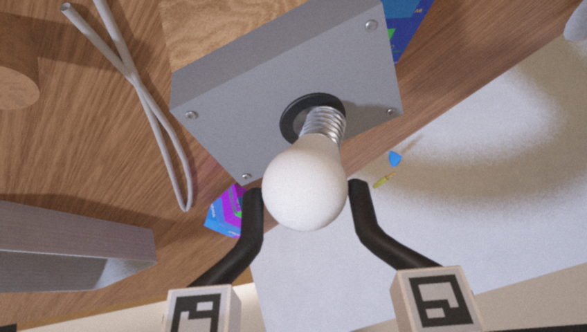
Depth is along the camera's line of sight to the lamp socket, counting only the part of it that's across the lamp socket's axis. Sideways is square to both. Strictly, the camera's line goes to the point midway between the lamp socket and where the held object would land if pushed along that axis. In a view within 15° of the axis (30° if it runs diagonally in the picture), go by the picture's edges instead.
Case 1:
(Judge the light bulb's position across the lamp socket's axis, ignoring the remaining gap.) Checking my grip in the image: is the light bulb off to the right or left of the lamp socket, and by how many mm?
Right, 5.4 mm

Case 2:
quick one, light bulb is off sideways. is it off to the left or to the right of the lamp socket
to the right

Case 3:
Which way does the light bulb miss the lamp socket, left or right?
right

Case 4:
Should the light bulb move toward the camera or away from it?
away

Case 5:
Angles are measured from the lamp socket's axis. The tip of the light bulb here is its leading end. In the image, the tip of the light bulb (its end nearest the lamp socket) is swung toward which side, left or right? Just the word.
right

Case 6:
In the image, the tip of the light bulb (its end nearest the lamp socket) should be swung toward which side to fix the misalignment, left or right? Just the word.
left

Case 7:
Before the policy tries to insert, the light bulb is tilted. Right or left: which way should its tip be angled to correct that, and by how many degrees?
Left, 27 degrees
